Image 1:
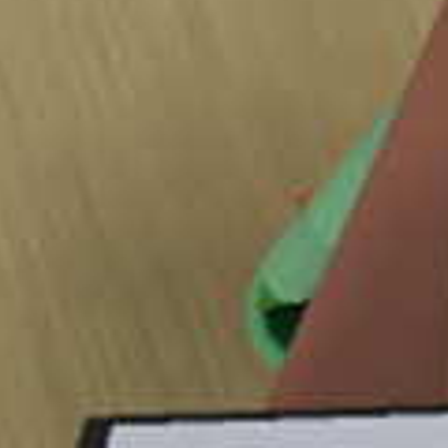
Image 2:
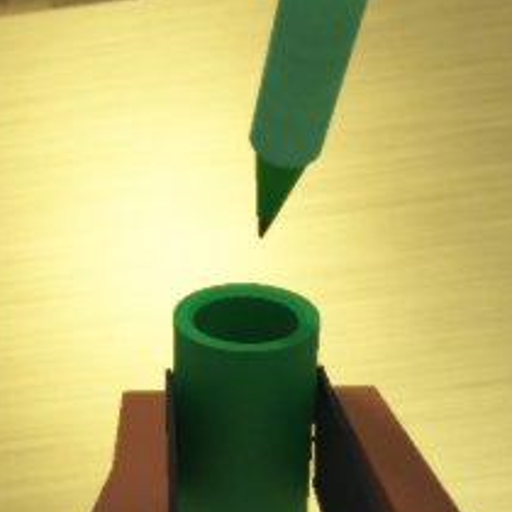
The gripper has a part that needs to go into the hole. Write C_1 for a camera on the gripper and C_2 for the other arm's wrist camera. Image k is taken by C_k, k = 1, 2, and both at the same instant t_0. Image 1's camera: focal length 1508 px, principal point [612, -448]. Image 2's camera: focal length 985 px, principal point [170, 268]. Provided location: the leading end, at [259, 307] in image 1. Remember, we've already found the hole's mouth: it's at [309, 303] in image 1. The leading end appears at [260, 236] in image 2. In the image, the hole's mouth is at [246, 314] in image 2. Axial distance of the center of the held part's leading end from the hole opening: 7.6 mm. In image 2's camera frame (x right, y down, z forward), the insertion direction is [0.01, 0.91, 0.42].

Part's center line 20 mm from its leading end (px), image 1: [303, 257]
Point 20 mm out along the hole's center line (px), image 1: [285, 305]
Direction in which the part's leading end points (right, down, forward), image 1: [-0.42, 0.63, 0.66]
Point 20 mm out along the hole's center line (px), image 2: [251, 147]
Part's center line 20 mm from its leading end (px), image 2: [293, 110]
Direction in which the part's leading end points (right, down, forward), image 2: [-0.09, 0.60, 0.80]
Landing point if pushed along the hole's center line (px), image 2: [258, 295]
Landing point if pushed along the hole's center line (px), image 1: [269, 307]

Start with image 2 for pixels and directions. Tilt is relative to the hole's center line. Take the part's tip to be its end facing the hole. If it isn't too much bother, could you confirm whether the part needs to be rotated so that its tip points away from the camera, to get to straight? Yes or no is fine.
No

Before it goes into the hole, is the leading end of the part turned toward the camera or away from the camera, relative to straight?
away

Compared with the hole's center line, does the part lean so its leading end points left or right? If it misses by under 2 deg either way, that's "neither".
Left

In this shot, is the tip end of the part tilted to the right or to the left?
It's tilted to the left.

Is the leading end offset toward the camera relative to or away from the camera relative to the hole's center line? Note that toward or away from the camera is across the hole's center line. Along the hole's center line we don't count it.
Away

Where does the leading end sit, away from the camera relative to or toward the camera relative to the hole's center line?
Away
